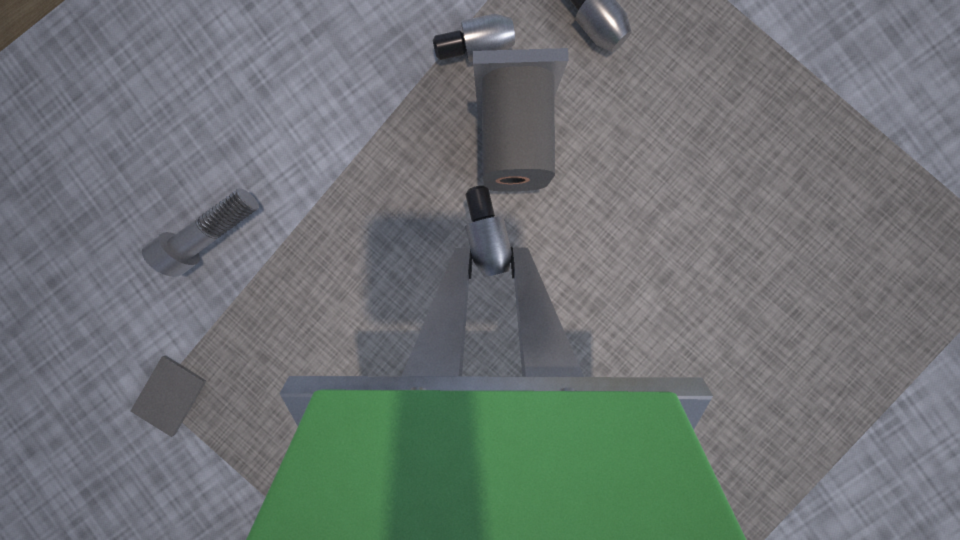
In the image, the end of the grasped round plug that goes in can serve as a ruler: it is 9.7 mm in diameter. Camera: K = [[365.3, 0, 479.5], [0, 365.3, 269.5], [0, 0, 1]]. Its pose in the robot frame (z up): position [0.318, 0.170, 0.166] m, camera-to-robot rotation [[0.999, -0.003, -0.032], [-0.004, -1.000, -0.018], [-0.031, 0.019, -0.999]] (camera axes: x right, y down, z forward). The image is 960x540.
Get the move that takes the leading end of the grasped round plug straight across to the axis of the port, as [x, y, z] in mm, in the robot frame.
[14.6, 0.1, 3.7]
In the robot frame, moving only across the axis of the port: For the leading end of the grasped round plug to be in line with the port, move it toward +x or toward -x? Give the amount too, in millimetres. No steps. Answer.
15 mm +x
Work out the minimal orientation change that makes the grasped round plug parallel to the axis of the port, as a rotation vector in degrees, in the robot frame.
[0, 0, -13]
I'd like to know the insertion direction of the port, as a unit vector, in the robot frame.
[-0.01, 1.00, 0.00]
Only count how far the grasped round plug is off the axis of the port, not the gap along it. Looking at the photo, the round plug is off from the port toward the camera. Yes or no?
No
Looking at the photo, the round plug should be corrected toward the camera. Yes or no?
Yes
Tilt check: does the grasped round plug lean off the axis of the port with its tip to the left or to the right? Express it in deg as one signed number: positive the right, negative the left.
-12.7
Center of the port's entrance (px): [512, 180]
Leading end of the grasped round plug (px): [476, 188]
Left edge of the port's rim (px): [499, 180]
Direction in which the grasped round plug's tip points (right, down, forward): [-0.23, -0.97, -0.01]
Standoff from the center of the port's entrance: 2 mm
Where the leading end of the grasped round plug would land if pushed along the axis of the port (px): [475, 183]
